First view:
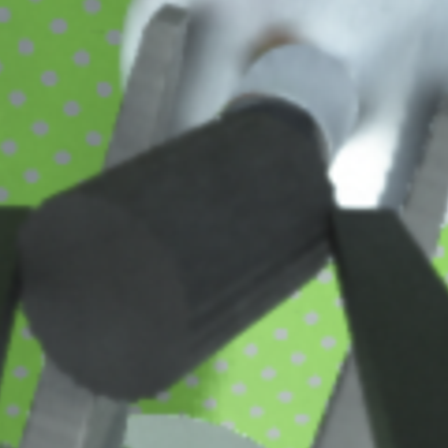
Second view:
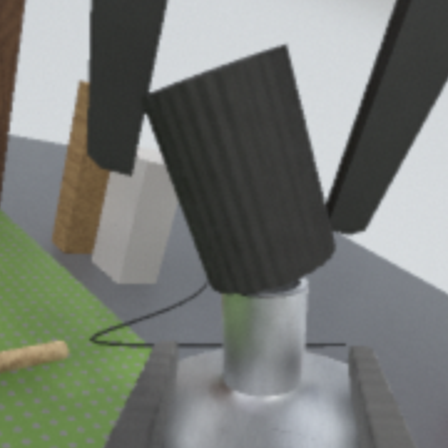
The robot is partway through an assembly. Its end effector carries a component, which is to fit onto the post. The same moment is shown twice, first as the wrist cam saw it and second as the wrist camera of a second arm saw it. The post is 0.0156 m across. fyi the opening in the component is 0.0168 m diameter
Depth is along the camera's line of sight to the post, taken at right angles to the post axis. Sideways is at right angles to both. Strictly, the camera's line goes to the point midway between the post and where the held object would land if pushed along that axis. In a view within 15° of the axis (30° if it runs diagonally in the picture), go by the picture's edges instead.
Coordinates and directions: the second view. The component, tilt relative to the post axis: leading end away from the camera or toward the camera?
Away
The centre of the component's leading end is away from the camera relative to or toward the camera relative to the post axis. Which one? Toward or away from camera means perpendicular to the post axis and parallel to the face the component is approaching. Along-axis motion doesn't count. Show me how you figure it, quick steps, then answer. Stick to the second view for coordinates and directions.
The second view: leading end at (271, 263), post at (265, 280)
The first view: leading end at (257, 202), post at (267, 154)
Let g be the gap along the axis, d the offset away from the second view's camera, and s the offset to the right in the second view
s ≈ 1.0 mm
In the second view it looks 2.9 mm out along the axis: 0.94 g + 0.33 d = 2.9
In the first view it looks 5.3 mm out along the axis: 0.42 g - 0.88 d - 0.2 s = 5.3
Solving: g = 4.5 mm, d = -4.1 mm
Answer: Toward
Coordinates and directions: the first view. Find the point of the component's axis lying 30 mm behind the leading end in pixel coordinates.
(98, 299)
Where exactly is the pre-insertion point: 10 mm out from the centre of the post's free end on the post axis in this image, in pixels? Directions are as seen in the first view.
(247, 187)
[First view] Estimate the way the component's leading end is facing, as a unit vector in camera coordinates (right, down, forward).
[0.57, -0.33, 0.76]
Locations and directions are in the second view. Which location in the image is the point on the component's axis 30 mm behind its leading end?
(212, 71)
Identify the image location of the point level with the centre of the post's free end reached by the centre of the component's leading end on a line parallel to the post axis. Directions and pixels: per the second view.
(270, 288)
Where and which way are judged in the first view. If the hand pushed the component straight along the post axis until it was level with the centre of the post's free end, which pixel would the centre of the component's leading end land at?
(266, 187)
